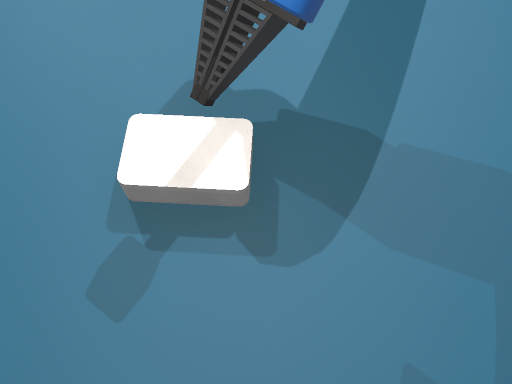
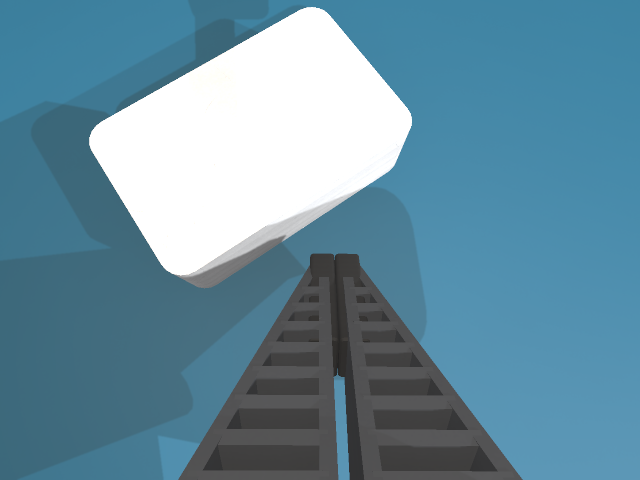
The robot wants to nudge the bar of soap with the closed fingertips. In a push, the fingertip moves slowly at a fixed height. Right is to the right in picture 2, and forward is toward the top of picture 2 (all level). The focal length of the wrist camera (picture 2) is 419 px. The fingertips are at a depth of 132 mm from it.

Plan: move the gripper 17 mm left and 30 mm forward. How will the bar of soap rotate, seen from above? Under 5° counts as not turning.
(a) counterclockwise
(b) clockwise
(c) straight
c

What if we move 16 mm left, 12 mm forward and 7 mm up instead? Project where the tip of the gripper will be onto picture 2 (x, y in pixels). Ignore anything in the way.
(281, 228)

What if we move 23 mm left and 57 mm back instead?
(254, 472)
